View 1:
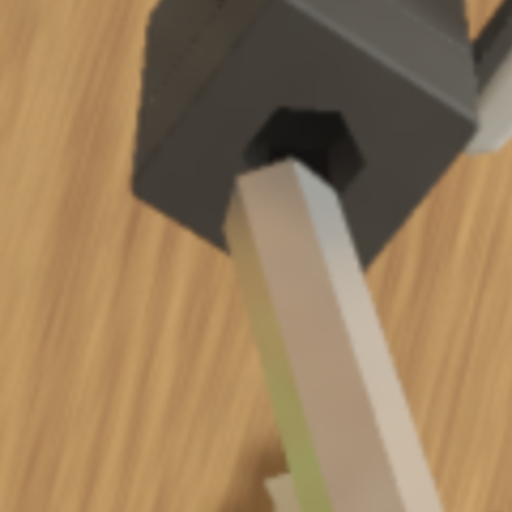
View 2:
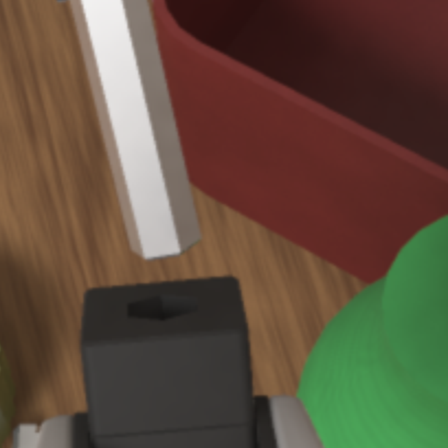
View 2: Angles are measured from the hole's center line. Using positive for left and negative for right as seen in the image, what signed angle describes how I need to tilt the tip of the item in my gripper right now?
8°
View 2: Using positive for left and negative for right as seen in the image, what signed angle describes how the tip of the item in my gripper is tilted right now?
-8°
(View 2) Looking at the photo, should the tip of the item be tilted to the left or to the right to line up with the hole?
To the left.
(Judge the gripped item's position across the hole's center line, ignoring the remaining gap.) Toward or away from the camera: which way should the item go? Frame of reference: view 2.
Toward the camera
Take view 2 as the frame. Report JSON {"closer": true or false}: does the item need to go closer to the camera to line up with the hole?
{"closer": true}
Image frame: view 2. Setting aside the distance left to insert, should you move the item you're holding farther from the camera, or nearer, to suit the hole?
Nearer
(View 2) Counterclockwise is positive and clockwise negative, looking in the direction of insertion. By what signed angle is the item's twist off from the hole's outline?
+22°
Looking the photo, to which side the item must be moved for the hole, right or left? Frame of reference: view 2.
Left
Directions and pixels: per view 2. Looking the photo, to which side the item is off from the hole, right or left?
Right
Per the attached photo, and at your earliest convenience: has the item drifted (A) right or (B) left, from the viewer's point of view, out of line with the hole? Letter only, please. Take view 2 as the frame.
A
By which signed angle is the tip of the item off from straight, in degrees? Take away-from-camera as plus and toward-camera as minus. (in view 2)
+4°
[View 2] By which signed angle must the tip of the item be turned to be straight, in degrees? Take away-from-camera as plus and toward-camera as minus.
-4°
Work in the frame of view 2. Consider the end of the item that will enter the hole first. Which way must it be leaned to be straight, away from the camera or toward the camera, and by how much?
Toward the camera, 4°
